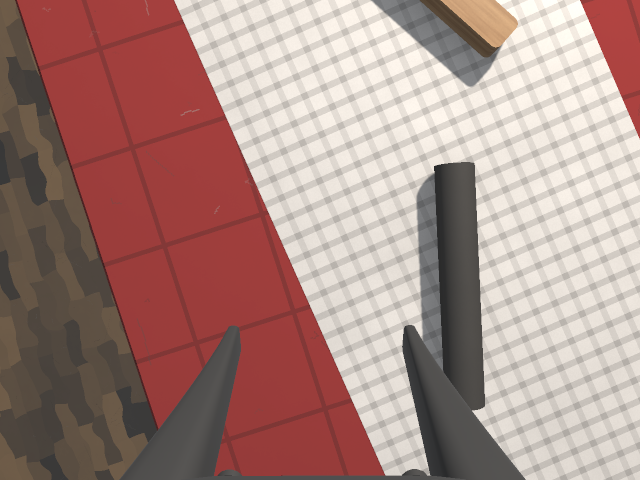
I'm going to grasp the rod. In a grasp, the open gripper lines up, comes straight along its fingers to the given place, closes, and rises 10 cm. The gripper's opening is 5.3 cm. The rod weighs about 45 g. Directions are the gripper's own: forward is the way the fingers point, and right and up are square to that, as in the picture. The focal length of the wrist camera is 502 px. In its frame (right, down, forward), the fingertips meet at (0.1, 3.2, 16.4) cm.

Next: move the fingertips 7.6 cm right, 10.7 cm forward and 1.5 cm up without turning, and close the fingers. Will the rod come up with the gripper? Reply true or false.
false

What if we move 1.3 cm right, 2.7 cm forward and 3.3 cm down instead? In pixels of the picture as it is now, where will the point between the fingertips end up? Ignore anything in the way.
(352, 363)

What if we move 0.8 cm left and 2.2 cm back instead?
(293, 384)
